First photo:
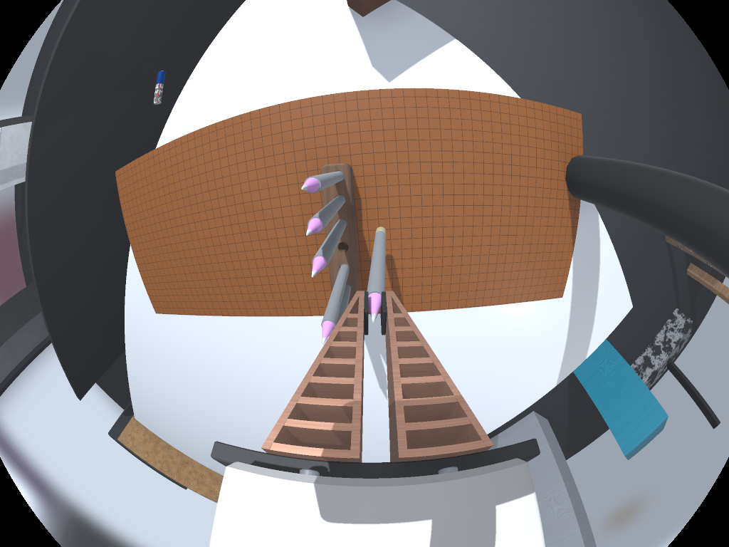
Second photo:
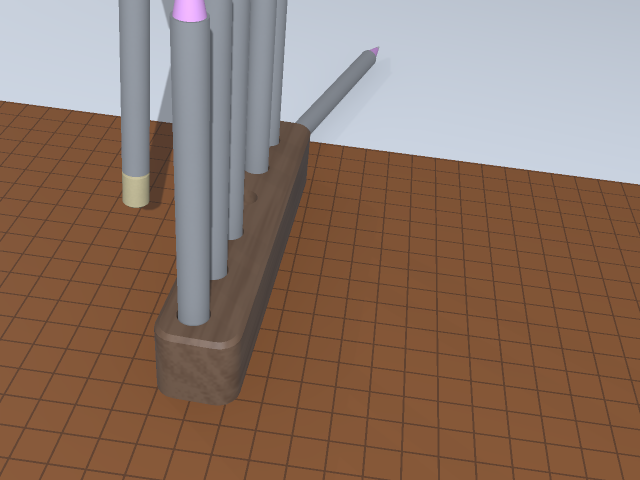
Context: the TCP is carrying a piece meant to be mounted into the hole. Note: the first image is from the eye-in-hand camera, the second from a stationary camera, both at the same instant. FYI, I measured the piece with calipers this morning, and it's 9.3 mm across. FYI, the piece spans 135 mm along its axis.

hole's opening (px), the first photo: [343, 247]
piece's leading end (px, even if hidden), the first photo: [380, 231]
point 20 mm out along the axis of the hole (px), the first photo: [340, 254]
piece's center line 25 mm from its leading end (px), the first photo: [380, 240]
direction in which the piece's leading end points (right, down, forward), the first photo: [0.08, -0.44, 0.89]
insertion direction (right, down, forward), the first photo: [0.05, -0.41, 0.91]
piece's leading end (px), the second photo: [136, 202]
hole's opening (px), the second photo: [243, 197]
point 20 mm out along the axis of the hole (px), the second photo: [244, 150]
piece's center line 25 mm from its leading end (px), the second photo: [135, 140]
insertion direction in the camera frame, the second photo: [-0.09, 0.80, 0.60]
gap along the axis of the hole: 0 mm
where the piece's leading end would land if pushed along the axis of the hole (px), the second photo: [136, 203]
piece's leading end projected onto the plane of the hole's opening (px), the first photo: [380, 231]
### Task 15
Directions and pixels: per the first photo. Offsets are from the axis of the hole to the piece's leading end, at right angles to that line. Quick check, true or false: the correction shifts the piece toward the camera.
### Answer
False
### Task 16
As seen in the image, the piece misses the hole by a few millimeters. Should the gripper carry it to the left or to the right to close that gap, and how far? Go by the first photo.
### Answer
To the left, 31 mm
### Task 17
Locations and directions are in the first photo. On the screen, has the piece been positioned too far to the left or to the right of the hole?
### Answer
It has been positioned too far to the right.
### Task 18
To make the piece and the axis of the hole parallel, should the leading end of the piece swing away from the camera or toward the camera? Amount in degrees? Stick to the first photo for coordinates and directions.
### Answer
2° away
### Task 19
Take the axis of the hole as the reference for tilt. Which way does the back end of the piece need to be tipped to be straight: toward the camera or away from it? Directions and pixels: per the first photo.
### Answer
The back end needs to be tipped toward the camera.
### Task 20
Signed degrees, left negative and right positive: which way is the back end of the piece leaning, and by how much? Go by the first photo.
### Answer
-2°
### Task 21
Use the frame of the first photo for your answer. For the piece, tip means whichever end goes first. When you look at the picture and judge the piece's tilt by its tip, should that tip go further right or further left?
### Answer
The tip should go further left.
